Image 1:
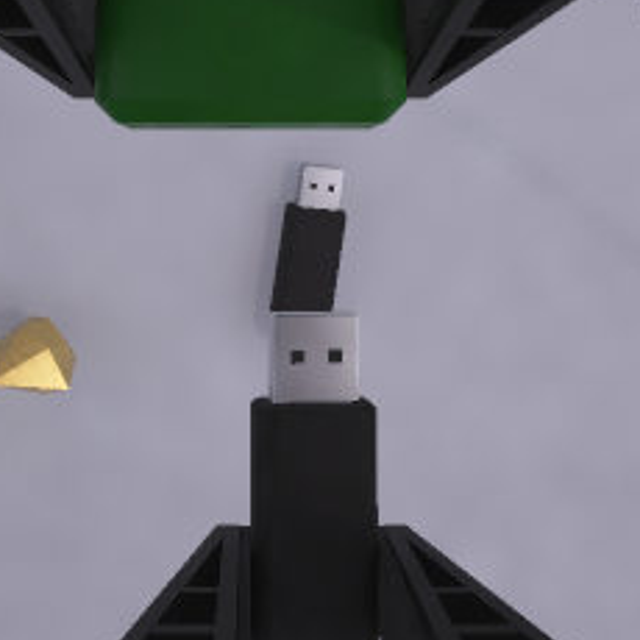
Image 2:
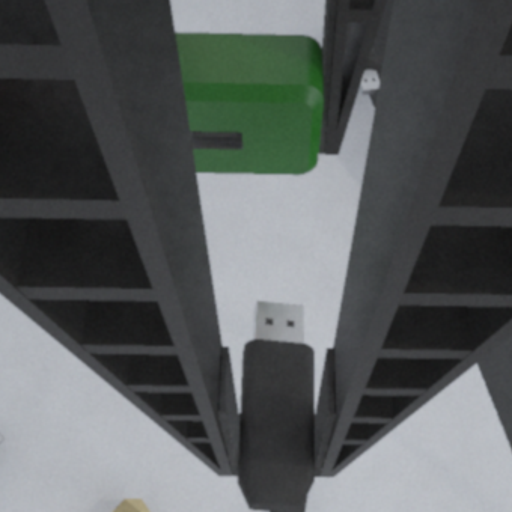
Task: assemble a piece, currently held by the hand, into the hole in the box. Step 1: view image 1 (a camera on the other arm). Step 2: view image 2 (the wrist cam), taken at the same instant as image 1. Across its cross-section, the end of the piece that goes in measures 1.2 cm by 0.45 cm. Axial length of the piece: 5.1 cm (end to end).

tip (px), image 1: (312, 312)
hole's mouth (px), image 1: (201, 126)
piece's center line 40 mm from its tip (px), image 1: (313, 615)
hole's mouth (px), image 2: (214, 140)
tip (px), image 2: (279, 307)
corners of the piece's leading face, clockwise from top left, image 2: (256, 299), (304, 304), (300, 314), (253, 309)
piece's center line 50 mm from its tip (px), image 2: (275, 503)
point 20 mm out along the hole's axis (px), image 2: (210, 216)
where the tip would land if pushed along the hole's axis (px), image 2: (280, 223)
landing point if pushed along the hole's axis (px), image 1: (311, 134)

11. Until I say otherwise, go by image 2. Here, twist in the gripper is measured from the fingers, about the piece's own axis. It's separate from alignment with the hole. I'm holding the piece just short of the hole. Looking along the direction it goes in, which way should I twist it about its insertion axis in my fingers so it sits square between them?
Counterclockwise

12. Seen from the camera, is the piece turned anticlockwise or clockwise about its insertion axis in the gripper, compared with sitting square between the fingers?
Clockwise

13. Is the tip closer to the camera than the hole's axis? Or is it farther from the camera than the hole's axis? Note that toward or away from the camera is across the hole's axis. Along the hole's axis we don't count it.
farther

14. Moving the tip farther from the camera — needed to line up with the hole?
no

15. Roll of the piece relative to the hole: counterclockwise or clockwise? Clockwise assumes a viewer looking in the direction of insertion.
clockwise

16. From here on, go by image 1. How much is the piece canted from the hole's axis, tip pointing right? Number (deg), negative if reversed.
0
